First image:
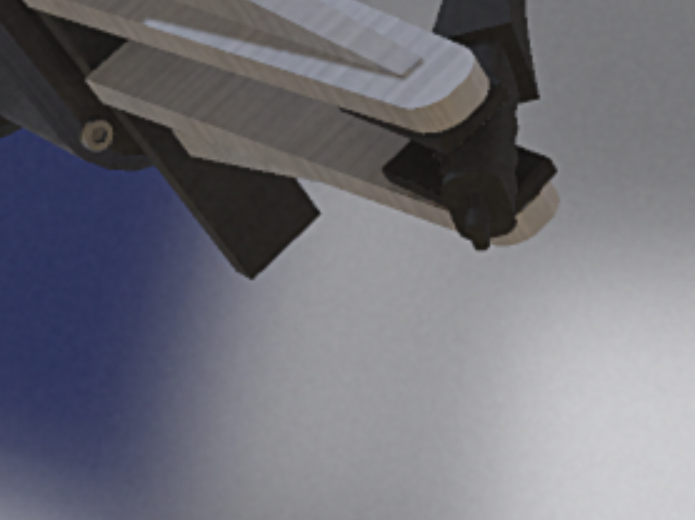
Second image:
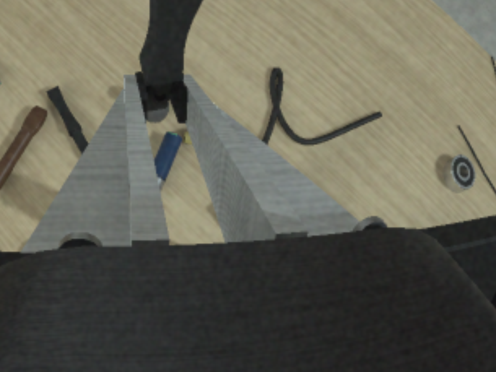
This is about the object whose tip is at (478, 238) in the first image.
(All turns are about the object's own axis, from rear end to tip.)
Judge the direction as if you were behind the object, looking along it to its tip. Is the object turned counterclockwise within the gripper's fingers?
yes
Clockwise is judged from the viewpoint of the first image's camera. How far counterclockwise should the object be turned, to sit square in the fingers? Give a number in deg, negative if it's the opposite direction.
9
